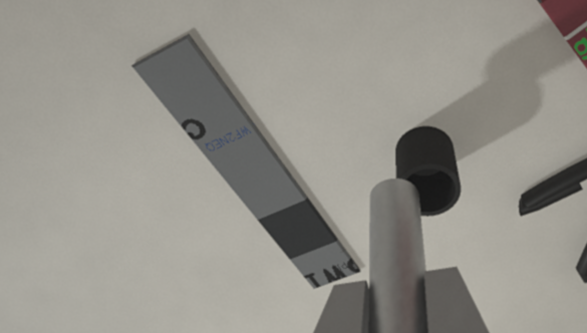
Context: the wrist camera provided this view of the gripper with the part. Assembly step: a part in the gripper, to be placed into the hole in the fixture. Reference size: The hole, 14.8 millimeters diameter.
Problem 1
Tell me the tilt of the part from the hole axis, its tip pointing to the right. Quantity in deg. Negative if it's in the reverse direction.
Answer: -1

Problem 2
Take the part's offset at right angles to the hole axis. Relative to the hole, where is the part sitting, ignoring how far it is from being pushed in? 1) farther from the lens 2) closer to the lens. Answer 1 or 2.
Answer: 2

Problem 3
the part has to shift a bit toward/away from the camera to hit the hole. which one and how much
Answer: away, 3.9 mm

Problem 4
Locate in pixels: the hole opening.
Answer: (428, 191)

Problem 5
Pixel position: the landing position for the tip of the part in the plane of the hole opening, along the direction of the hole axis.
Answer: (394, 181)

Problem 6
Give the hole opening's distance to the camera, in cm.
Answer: 15.6 cm

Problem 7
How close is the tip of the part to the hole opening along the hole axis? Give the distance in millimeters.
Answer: 7.2 mm

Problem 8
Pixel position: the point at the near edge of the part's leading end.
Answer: (392, 178)

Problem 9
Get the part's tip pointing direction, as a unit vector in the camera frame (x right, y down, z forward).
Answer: [-0.01, -0.65, 0.76]

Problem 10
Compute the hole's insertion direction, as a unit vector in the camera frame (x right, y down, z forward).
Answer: [0.00, -0.59, 0.81]

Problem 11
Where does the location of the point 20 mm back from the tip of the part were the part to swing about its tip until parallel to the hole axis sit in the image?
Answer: (395, 248)

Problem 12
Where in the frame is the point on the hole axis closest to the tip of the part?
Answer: (430, 207)

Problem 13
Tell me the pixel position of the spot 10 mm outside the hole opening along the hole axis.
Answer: (431, 213)

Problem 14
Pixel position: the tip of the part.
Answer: (394, 197)

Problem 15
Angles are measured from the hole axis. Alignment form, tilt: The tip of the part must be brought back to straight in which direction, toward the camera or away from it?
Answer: The tip must be brought back 4° away from the camera.

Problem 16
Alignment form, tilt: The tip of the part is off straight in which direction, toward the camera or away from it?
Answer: The tip is off straight by 4° toward the camera.

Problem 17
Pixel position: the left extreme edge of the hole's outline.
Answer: (401, 192)

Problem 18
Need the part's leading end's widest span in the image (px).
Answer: 49 px

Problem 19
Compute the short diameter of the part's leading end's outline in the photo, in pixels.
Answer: 37 px

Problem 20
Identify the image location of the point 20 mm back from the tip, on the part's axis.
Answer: (396, 253)
